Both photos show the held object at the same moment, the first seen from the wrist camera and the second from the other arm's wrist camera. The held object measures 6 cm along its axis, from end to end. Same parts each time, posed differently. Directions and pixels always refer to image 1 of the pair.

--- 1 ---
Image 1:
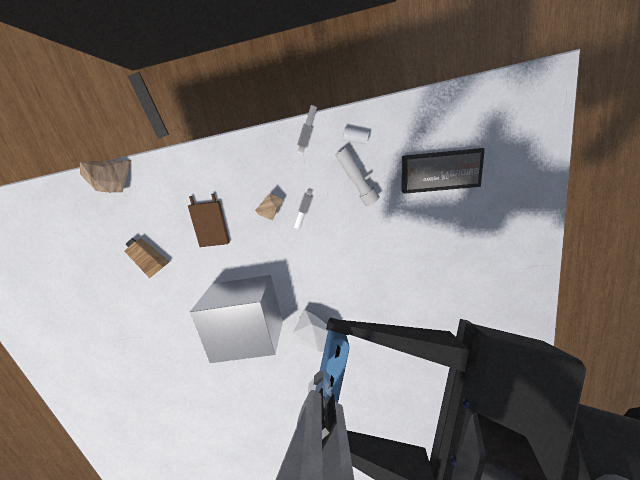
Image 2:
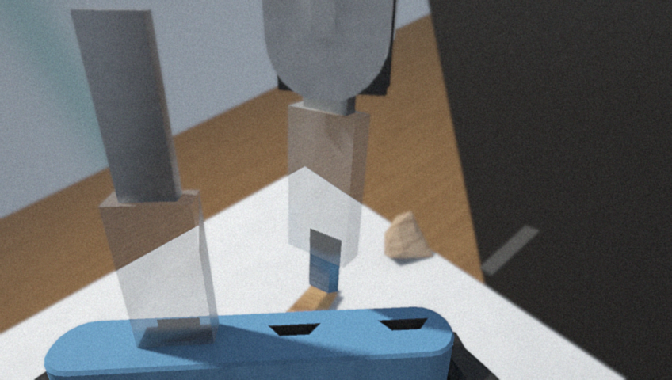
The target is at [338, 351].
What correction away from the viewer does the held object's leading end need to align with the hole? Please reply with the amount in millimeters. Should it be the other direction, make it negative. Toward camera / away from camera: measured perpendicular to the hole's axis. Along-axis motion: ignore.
-11.5

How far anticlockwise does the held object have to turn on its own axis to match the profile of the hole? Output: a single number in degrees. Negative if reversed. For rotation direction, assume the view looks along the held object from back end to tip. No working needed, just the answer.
+37

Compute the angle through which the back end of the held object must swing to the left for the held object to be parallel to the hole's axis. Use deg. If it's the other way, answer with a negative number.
+1

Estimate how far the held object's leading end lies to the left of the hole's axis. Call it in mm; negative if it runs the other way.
+12.9
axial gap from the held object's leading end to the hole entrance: 1.7 mm

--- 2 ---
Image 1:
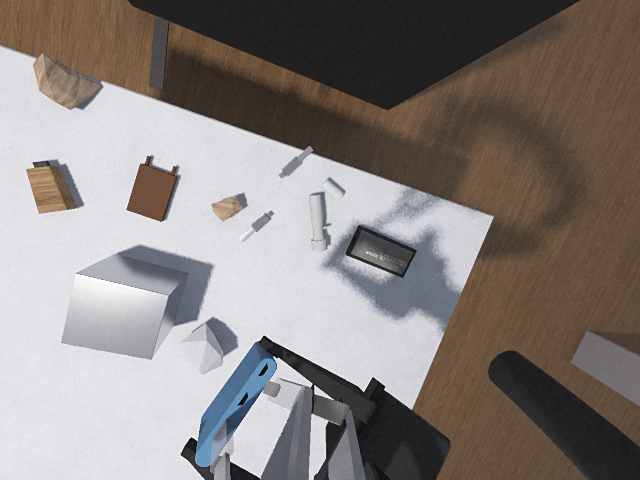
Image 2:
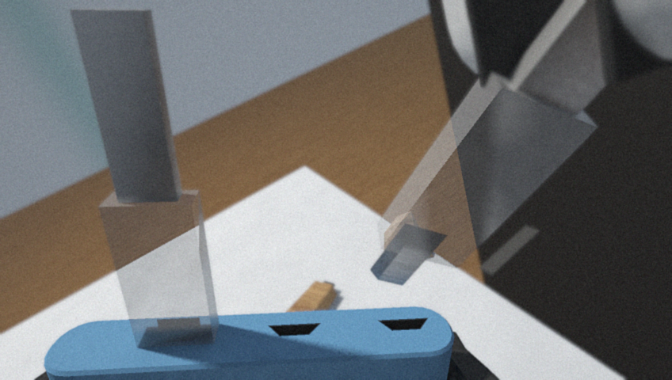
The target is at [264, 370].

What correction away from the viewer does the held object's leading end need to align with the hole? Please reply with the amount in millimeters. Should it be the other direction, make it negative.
-4.4

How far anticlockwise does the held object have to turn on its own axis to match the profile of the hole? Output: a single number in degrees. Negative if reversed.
0

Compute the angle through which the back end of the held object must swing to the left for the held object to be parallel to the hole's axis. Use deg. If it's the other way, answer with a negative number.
+27

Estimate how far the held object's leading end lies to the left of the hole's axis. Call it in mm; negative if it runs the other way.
+2.0
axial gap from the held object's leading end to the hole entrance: 12.3 mm

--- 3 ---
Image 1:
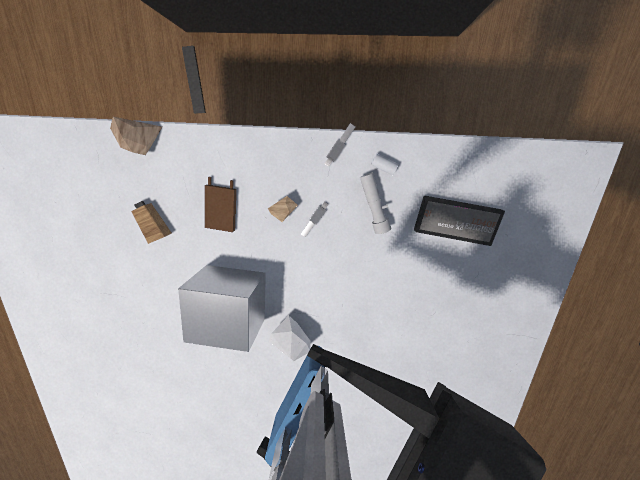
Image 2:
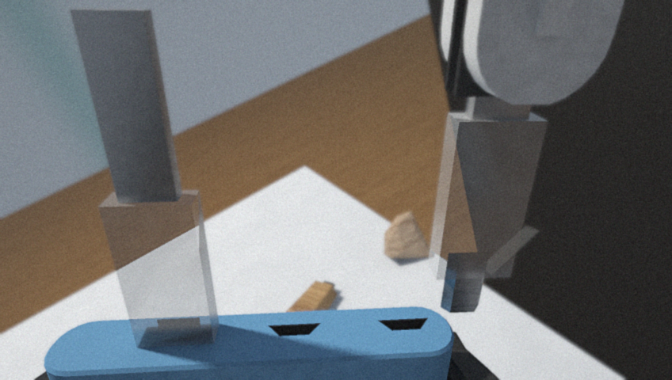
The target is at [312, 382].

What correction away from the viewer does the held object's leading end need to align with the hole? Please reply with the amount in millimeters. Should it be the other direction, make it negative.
+9.0

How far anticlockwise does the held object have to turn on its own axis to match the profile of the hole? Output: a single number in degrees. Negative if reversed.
0

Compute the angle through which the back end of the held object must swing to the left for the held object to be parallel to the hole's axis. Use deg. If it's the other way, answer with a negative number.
0

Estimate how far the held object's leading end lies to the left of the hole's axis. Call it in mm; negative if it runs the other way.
-4.3
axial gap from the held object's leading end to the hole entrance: 2.7 mm
